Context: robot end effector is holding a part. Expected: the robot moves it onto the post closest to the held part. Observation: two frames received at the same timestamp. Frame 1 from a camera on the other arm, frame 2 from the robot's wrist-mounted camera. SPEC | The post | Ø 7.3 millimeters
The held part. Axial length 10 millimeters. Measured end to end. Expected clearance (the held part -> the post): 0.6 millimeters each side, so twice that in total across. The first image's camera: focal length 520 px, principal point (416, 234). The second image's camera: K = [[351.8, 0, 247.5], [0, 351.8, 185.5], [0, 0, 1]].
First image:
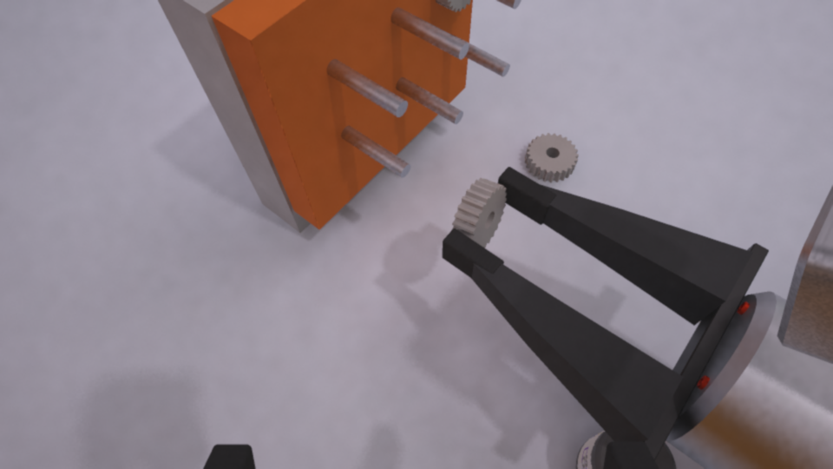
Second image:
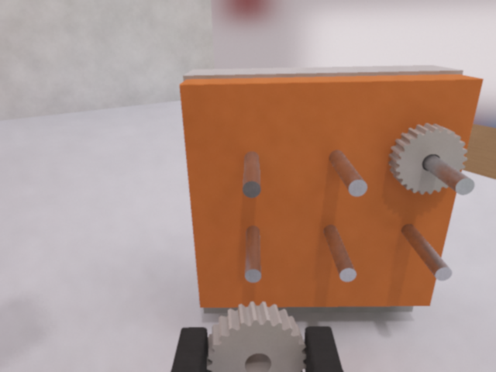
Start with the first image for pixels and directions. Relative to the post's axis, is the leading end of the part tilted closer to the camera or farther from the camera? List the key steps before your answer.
Leading end at (469, 211)
10 mm back along its center line: (489, 220)
If it were straight, that would be at (488, 223)
The difference has a component of 0.4 px closer to the camera
At about 0.51 px/mm, that's 0.4 / 0.51 = 0.8 mm
Its back end leans asin(0.8 / 10) = 5° that way, so its leading end points farther from the camera
=> farther
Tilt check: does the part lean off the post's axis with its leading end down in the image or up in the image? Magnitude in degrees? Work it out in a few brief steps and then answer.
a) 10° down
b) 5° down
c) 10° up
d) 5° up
Leading end at (469, 211)
10 mm back along its center line: (489, 220)
If it were straight, that would be at (488, 223)
The difference has a component of 3.8 px up in the image
At about 2.28 px/mm, that's 3.8 / 2.28 = 1.7 mm
Its back end leans asin(1.7 / 10) = 10° that way, so its leading end points down in the image
=> a
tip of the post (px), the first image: (405, 171)
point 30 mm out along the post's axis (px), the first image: (457, 204)
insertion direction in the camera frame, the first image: [-0.78, -0.54, 0.32]
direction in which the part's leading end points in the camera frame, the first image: [-0.83, -0.38, 0.41]
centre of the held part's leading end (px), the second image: (254, 343)
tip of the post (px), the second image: (253, 275)
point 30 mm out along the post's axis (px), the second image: (253, 327)
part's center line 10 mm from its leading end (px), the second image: (258, 364)
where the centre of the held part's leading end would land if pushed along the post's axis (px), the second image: (253, 275)
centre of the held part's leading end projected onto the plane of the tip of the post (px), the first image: (406, 170)
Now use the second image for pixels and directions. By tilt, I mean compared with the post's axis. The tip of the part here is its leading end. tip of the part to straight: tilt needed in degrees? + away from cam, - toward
-9°
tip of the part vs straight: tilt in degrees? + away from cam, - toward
+9°
